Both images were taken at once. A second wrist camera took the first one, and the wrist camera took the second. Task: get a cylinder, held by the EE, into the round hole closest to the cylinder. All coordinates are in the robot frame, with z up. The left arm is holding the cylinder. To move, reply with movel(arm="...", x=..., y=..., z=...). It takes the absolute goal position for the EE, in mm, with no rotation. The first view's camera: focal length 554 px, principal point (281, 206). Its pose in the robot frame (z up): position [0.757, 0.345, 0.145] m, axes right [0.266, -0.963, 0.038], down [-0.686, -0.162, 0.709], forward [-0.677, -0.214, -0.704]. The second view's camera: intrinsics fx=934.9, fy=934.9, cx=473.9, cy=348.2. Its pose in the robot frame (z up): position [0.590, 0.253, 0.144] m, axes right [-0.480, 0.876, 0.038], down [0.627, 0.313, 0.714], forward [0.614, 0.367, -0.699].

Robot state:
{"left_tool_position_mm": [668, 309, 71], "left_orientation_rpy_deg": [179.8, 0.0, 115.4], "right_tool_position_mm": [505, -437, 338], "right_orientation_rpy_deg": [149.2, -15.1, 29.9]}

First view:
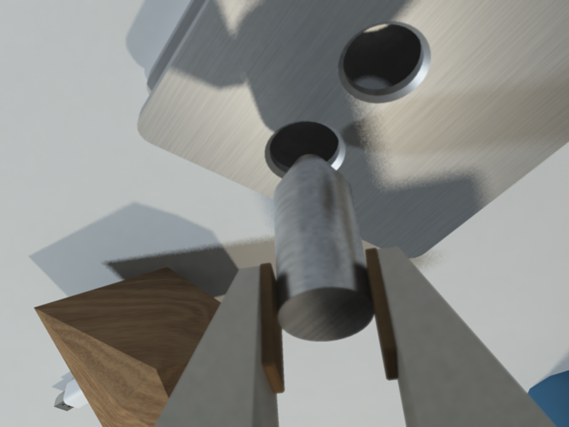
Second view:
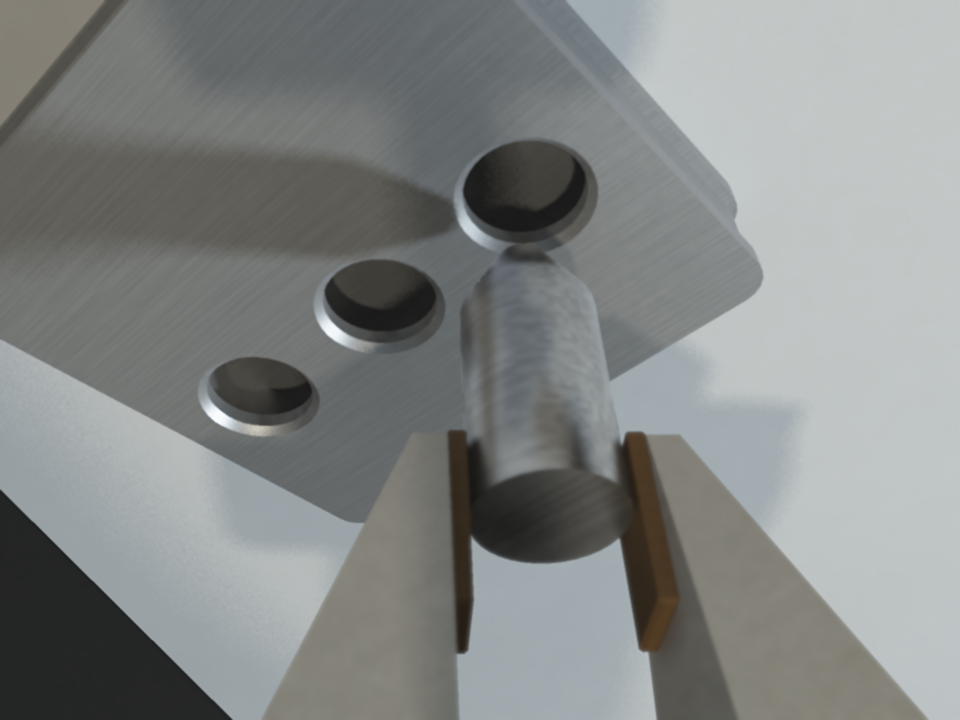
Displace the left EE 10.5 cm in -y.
movel(arm="left", x=668, y=204, z=71)
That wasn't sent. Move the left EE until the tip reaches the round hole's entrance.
movel(arm="left", x=664, y=308, z=60)
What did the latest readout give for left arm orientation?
[179.8, 0.0, 115.4]
